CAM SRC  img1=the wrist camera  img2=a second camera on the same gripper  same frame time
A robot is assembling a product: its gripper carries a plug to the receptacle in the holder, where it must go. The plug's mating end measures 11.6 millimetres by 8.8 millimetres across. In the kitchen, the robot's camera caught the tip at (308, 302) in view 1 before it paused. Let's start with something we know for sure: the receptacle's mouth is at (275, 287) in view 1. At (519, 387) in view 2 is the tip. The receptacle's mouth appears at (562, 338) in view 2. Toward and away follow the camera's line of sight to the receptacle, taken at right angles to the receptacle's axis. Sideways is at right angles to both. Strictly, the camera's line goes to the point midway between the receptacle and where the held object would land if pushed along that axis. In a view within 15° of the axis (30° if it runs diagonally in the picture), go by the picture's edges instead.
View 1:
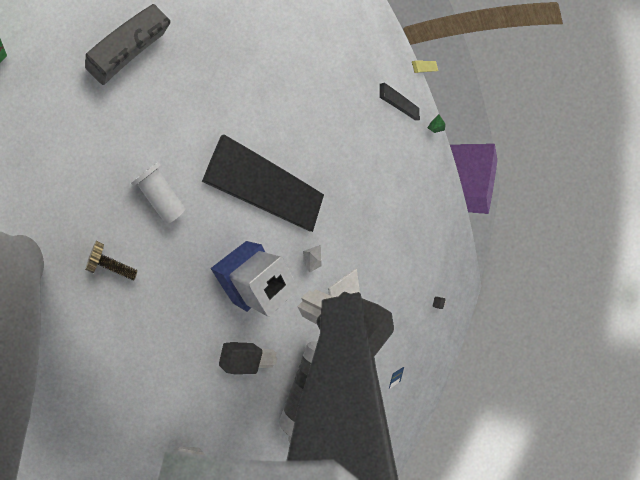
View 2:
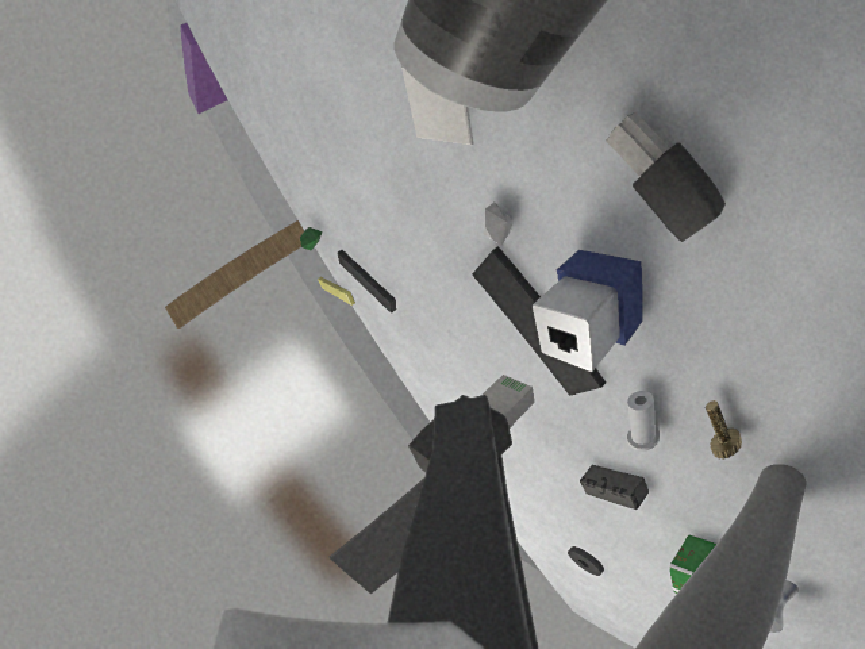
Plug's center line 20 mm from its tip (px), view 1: (343, 319)
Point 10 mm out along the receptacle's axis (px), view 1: (287, 292)
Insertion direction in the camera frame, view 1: [-0.71, -0.11, 0.69]
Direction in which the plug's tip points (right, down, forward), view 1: [-0.70, -0.19, 0.69]
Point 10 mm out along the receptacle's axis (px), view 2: (546, 356)
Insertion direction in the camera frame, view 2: [0.73, -0.56, 0.39]
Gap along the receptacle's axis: 25.7 mm
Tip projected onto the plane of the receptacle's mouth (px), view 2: (565, 339)
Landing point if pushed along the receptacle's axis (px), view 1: (273, 288)
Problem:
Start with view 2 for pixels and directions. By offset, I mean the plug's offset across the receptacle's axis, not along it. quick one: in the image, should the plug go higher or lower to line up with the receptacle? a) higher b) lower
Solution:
a
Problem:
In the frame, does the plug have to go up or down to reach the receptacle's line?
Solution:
It has to go up in the frame.
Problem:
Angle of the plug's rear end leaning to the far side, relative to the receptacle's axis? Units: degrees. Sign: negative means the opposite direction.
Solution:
-4
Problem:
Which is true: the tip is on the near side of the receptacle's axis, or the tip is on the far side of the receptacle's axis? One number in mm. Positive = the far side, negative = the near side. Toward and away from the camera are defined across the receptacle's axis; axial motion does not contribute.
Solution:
-0.7
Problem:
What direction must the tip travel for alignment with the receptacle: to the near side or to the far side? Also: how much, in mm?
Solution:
0.7 mm to the far side
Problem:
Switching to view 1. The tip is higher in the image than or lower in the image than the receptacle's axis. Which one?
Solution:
Lower
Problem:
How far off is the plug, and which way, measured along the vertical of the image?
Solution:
1.0 mm toward the bottom
